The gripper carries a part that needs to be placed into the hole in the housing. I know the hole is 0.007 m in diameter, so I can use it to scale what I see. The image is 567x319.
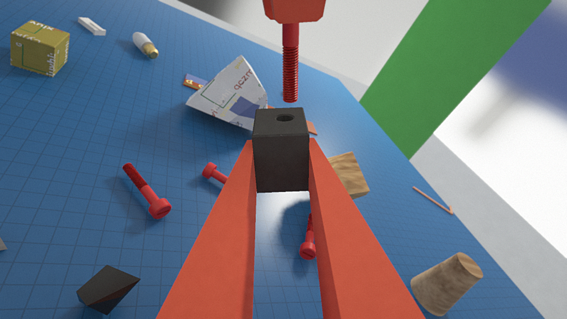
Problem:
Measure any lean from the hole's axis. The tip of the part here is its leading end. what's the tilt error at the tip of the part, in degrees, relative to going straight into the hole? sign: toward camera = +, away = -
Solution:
-5°
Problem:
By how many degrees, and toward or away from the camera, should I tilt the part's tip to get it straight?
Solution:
5 degrees, toward the camera.
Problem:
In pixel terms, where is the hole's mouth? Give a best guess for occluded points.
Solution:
(284, 117)
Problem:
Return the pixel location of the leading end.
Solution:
(290, 99)
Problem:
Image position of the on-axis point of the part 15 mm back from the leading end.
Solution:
(290, 61)
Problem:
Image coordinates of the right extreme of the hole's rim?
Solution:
(293, 117)
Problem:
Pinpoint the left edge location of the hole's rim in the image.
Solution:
(276, 117)
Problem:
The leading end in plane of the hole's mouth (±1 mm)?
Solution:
no
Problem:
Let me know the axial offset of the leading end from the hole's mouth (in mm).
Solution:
7.4 mm
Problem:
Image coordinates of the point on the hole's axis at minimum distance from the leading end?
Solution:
(284, 99)
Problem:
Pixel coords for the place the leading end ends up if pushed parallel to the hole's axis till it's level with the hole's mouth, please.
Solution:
(290, 117)
